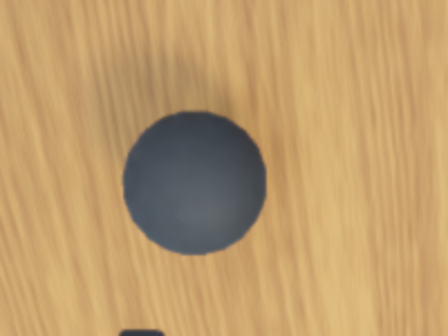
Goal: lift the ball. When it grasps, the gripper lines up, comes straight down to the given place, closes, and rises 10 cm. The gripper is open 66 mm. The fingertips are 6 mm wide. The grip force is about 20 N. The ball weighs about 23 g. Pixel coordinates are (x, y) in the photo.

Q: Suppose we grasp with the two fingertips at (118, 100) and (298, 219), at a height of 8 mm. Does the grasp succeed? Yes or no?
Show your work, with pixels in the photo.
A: Way in: clear.
The fingers overlap it by 33 mm from their tips.
Width at the pads: 41 mm
Once gripped, the pads press on it head-on.
Weight: about 23 g
Center of mass: (194, 182), 3 mm horizontally from the middle of where it's gripped
The pads can hold that.
Answer: Yes
